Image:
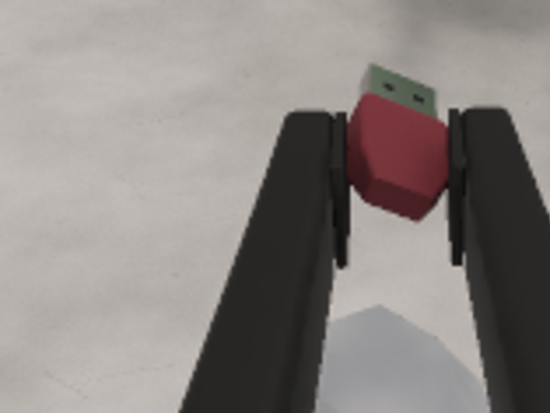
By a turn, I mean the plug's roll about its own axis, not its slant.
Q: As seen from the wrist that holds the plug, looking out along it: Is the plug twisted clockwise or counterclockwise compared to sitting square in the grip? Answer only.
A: clockwise
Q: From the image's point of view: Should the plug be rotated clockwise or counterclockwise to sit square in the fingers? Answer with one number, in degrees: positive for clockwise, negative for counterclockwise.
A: -26
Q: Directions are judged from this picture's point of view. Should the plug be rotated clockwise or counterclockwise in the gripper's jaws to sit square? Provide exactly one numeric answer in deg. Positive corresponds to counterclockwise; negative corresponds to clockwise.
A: 26
